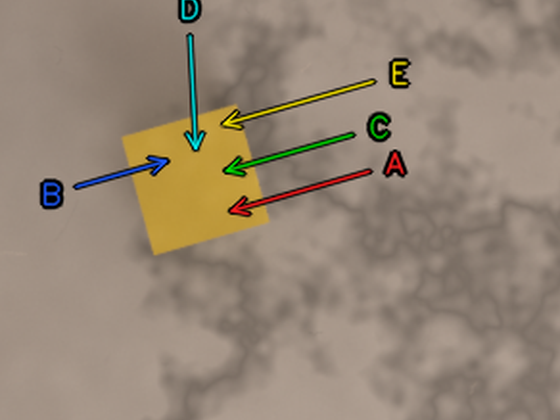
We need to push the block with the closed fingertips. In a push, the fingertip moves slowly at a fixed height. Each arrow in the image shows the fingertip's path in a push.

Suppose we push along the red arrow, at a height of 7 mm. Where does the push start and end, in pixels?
From (369, 171) to (231, 210)

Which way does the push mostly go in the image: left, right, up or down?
left

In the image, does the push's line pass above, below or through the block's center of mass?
Below it

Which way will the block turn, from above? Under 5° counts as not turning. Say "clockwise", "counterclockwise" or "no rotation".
clockwise
